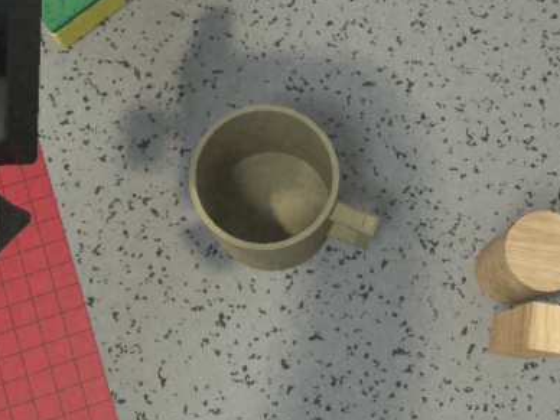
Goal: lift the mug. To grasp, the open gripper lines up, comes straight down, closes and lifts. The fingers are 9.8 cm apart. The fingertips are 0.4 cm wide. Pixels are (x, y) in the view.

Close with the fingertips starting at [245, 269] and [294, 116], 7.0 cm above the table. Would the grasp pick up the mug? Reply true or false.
true
